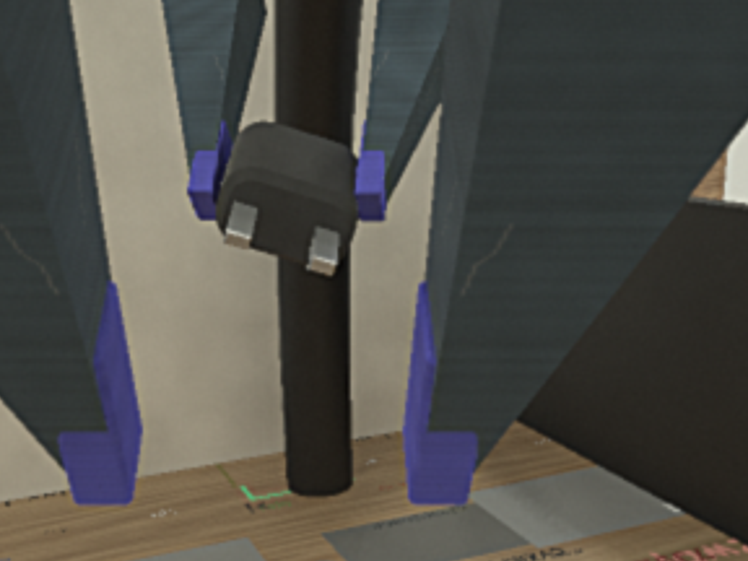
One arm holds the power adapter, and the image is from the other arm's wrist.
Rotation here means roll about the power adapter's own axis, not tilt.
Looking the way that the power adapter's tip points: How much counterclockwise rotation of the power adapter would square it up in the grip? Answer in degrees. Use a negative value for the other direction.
-21
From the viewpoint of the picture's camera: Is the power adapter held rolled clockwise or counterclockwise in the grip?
Clockwise
